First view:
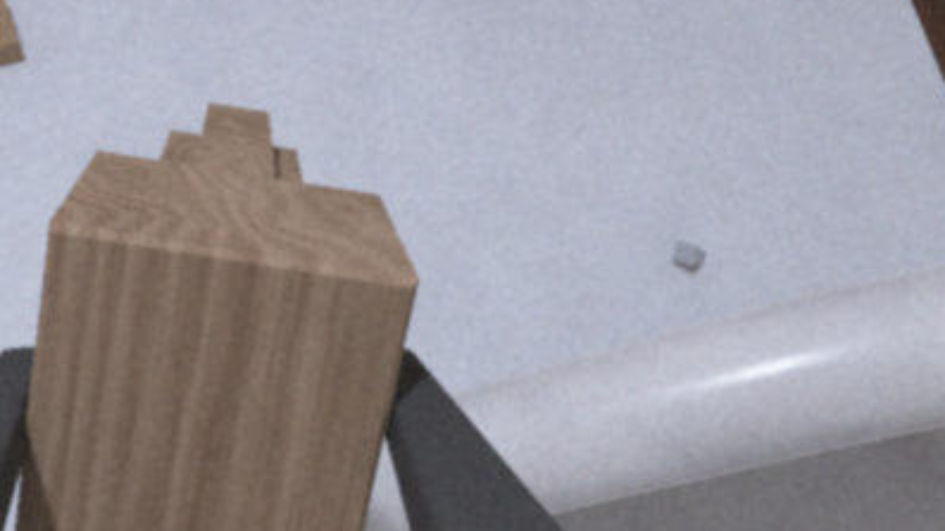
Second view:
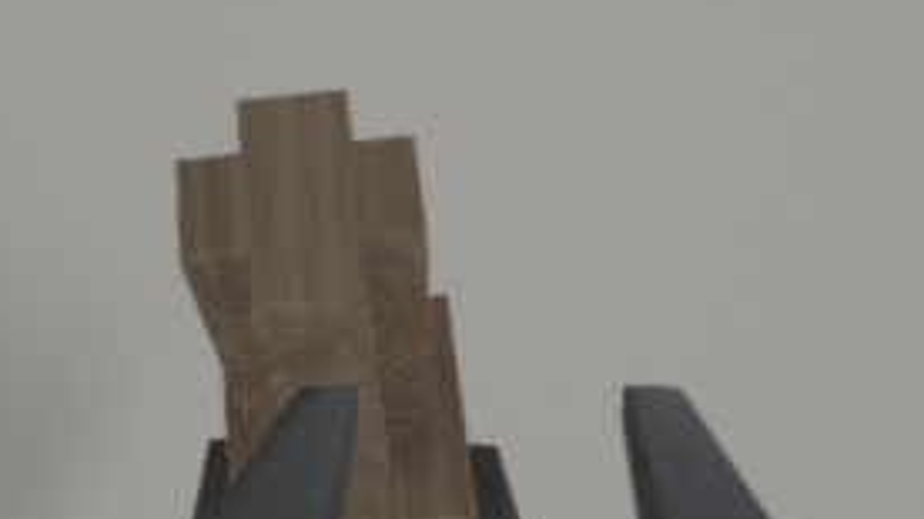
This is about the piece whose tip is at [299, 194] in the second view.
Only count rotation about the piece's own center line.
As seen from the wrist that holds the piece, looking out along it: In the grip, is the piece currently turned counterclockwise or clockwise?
clockwise
